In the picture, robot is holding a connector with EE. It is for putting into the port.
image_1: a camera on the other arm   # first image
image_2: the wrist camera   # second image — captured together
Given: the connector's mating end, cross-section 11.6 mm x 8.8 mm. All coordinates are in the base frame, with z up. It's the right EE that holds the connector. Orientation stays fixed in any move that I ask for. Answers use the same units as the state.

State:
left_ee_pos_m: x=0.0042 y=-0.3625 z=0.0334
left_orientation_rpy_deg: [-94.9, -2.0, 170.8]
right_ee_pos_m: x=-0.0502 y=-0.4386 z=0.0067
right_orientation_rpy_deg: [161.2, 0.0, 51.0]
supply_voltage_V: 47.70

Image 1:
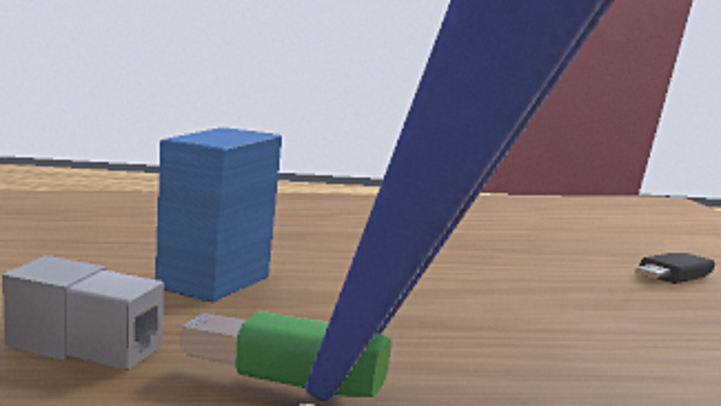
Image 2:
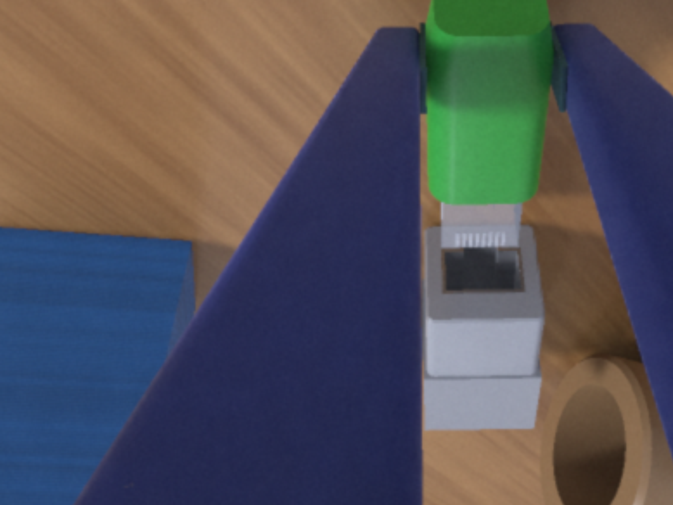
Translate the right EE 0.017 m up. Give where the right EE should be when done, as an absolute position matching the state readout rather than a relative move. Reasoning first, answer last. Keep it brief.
Now at x=-0.0502 y=-0.4386 z=0.0067
Move by x=0.0000 y=0.0000 z=0.0170
x: -0.0502 + 0.0000 = -0.0502
y: -0.4386 + 0.0000 = -0.4386
z: 0.0067 + 0.0170 = 0.0237
So: x=-0.0502 y=-0.4386 z=0.0237

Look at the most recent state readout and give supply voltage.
47.70 V
